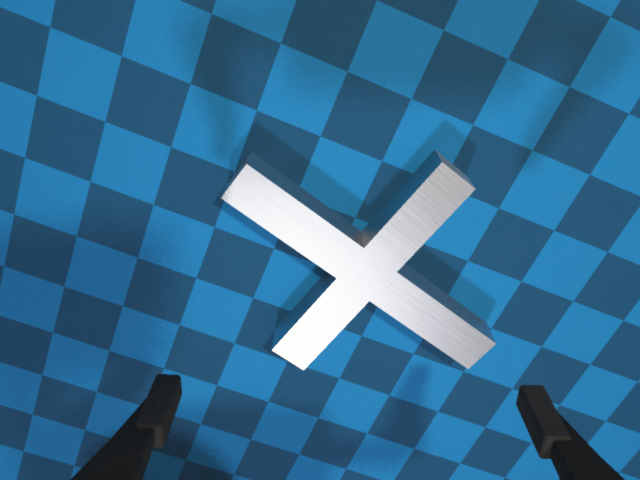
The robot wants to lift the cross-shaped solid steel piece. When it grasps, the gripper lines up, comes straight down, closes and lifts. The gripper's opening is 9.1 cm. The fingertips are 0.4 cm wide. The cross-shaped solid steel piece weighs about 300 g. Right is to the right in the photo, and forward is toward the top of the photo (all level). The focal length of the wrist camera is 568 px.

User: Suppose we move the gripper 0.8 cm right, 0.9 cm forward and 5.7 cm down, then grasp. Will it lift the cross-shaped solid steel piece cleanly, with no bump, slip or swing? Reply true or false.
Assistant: true

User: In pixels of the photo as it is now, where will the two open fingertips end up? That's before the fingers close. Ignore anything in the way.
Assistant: (238, 260) and (493, 267)

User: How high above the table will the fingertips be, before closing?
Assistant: 0.7 cm
